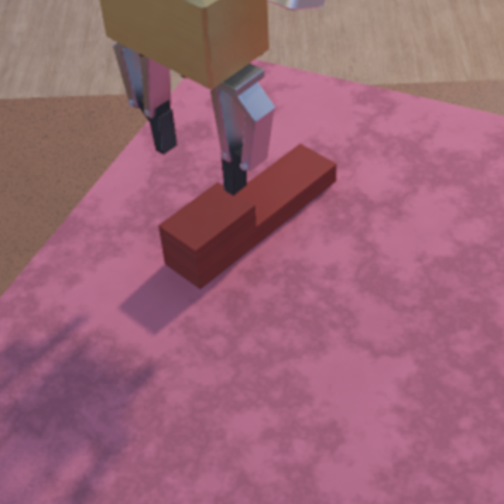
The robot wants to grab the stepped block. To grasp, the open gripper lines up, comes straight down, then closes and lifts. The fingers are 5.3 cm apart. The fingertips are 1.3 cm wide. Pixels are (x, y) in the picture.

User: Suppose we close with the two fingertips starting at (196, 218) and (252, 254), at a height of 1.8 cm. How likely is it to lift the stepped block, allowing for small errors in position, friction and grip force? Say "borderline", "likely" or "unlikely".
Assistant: borderline
